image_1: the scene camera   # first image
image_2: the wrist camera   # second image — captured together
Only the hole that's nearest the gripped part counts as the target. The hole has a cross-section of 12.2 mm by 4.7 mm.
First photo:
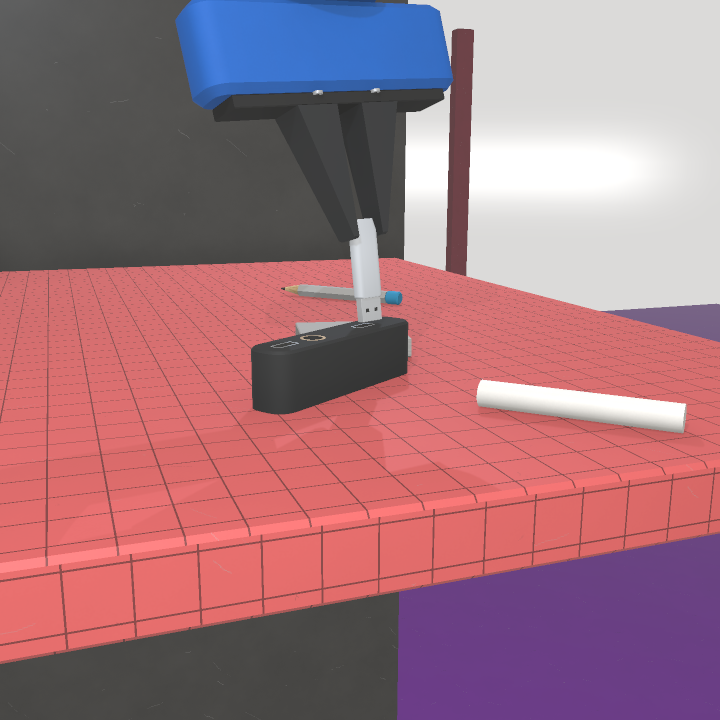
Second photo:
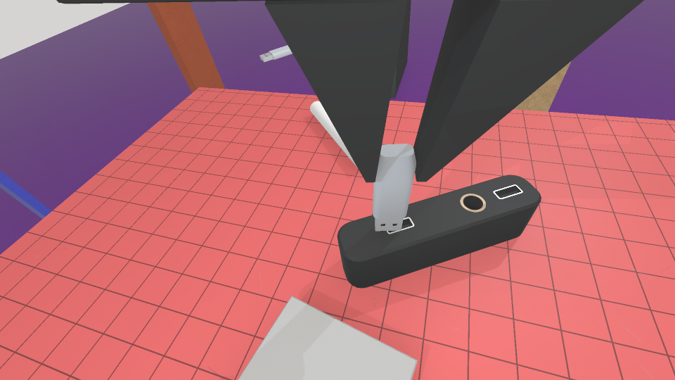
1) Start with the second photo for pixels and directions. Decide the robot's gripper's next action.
Swing the gripped part's rear end 3° left and 6° away from the camera, pivoting on its bottom. Turn it 17° counterclockwise, as seen from its rear end. Shift the gripped part 5.3 mm right and 2.4 mm away from the camera. Then guide it straight in.
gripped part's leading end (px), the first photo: (370, 320)
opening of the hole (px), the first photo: (363, 325)
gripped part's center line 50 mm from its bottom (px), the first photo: (361, 220)
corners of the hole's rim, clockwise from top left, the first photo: (352, 326), (366, 323), (374, 324), (359, 327)
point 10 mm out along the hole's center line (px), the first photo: (363, 305)
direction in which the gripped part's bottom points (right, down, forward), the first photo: [0.09, 0.98, 0.16]
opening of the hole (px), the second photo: (399, 225)
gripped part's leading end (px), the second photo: (387, 226)
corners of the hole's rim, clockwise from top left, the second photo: (385, 225), (408, 218), (413, 225), (389, 233)
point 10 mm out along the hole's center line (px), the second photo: (400, 212)
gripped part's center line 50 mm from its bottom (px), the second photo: (396, 151)
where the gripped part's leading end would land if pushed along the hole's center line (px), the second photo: (387, 228)
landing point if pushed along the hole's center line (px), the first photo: (370, 323)

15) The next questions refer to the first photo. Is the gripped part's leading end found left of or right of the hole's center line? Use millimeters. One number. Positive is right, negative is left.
3.5

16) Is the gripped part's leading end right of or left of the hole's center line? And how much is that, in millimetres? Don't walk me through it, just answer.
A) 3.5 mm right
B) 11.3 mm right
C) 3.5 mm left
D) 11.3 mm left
A
